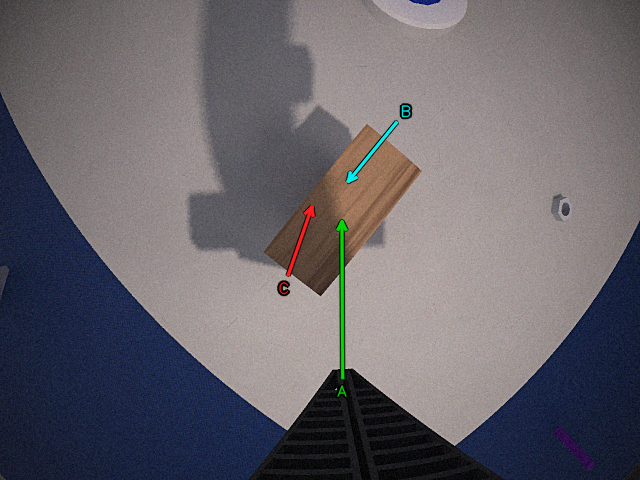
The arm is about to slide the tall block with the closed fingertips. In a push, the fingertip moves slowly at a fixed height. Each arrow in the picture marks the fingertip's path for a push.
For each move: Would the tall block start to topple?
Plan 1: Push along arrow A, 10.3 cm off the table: Yes.
